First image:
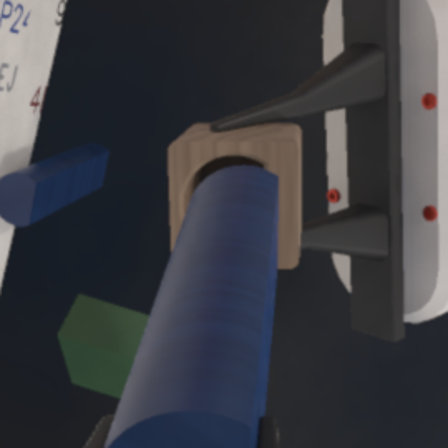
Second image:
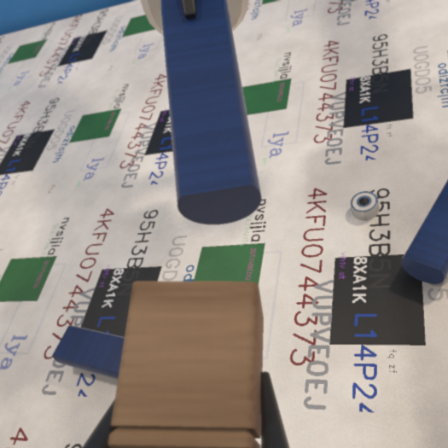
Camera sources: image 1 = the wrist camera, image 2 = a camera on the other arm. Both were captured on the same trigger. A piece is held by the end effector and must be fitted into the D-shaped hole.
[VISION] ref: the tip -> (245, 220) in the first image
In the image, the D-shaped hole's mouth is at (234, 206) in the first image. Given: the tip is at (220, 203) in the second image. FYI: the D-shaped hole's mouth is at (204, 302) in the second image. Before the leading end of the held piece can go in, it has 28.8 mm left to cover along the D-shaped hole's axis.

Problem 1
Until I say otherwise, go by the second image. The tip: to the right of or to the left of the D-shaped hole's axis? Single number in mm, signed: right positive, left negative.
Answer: 2.2
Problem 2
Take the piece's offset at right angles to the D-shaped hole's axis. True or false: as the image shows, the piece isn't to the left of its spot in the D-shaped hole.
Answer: True
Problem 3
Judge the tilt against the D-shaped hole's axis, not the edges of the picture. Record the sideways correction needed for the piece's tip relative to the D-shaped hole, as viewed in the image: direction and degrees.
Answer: Left, 9.8°
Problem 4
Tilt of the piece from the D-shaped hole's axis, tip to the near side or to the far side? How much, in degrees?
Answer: 1.7° to the near side
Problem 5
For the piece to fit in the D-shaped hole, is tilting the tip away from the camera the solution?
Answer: Yes
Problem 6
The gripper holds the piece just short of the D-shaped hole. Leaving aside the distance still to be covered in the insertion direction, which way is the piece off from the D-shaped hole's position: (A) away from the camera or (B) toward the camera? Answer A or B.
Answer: B
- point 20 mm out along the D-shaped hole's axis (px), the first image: (226, 225)
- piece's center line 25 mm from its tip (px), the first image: (235, 272)
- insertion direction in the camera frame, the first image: [0.02, -0.22, 0.98]
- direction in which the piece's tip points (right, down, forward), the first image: [0.02, -0.38, 0.92]
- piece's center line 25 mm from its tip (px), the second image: (211, 136)
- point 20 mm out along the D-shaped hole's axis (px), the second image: (209, 238)
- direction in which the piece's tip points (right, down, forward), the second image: [0.15, 0.89, -0.43]
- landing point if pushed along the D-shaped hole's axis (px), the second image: (212, 296)
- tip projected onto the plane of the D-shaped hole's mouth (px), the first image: (254, 193)
